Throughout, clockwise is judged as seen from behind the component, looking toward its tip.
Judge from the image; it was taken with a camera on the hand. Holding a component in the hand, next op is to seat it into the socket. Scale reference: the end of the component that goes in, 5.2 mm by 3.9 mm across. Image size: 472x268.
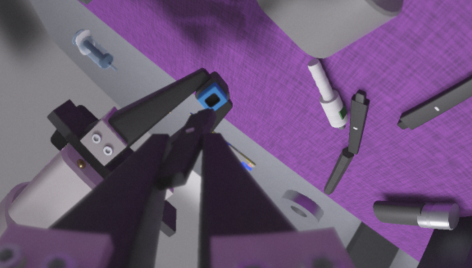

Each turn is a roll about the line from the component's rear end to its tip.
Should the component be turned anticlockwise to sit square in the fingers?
no
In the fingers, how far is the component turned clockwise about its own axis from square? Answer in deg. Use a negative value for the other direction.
-17.8
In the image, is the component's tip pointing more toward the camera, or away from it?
away
